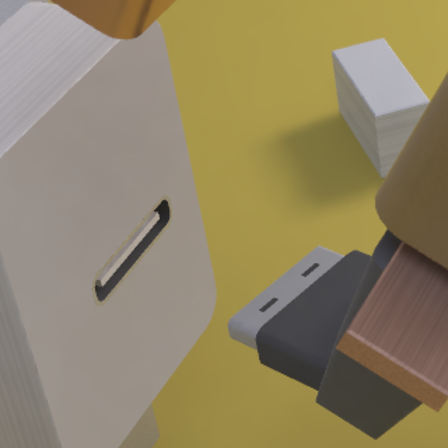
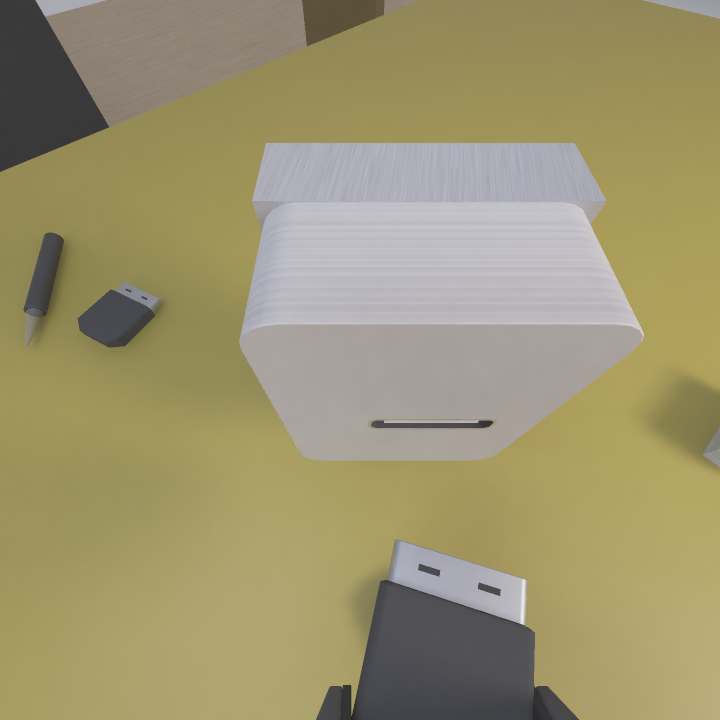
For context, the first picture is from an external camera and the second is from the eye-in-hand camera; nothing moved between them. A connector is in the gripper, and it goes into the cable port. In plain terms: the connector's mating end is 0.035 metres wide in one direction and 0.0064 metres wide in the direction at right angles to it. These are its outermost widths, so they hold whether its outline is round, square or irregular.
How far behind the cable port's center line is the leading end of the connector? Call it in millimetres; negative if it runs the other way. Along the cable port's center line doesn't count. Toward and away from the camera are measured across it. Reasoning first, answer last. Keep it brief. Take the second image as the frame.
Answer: The second image: leading end at (458, 558), cable port at (431, 424)
The first image: leading end at (276, 290), cable port at (133, 249)
Let g be the gap along the axis, d the offset away from the second image's camera, and s the offset to the right in the second image
s ≈ 3.1 mm
In the second image it looks 36.1 mm out along the axis: 0.95 g + 0.32 d - 0.01 s = 36.1
In the first image it looks 3.6 mm across the axis (down is positive): 0.57 d - 0.82 s = 3.6
Solving: g = 34.4 mm, d = 10.8 mm
Answer: 10.8
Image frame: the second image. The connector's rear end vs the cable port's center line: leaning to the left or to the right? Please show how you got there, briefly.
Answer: Leading end at (458, 558)
30 mm back along its center line: (440, 703)
If it were straight, that would be at (476, 710)
The difference has a component of 35.5 px to the left
At about 4.52 px/mm, that's 35.5 / 4.52 = 7.9 mm
Its rear end leans asin(7.9 / 30) = 15° that way, so its leading end points to the right
Answer: left
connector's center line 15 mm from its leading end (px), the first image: (324, 311)
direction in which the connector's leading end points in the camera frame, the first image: [-0.79, -0.32, 0.53]
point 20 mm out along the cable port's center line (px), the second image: (439, 496)
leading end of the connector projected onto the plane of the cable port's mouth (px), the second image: (443, 434)
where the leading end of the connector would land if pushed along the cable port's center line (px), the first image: (152, 267)
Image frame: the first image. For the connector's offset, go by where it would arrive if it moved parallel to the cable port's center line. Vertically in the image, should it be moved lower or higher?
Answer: Higher
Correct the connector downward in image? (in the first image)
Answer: No
